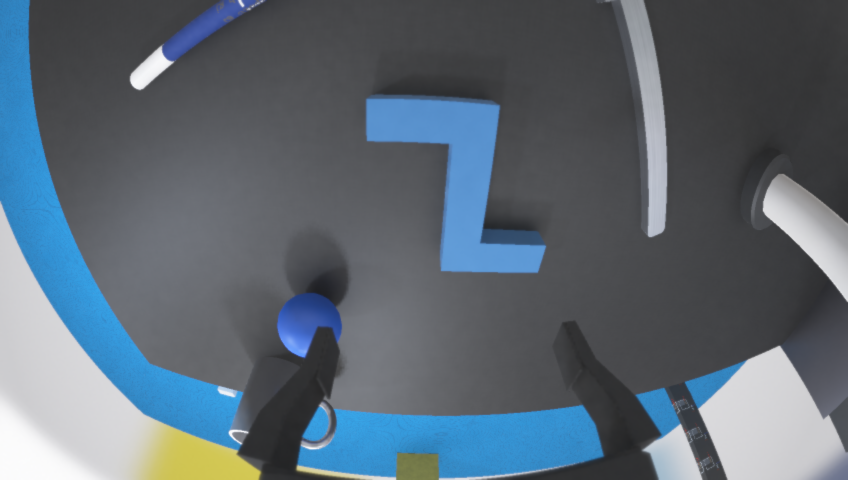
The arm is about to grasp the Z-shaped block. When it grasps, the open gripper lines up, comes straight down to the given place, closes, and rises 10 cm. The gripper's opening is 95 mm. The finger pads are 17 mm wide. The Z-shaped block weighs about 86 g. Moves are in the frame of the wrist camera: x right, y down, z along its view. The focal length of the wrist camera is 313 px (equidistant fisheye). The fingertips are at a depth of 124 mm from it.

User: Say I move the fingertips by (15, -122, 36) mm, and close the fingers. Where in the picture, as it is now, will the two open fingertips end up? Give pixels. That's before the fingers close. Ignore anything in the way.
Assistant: (383, 95) and (548, 100)

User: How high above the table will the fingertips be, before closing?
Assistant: 11 mm

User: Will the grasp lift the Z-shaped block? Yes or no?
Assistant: No

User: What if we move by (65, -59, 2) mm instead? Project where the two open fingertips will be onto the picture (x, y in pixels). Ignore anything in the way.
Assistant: (492, 199) and (665, 205)

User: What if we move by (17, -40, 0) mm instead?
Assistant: (373, 246) and (593, 243)

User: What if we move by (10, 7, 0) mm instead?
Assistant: (360, 355) and (575, 346)

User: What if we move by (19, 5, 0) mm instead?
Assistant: (381, 352) and (592, 340)

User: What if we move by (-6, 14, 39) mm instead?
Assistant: (346, 341) and (517, 339)

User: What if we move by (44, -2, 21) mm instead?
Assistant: (438, 324) and (612, 313)

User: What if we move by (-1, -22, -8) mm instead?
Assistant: (326, 291) and (565, 287)

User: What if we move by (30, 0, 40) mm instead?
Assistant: (410, 318) and (575, 311)
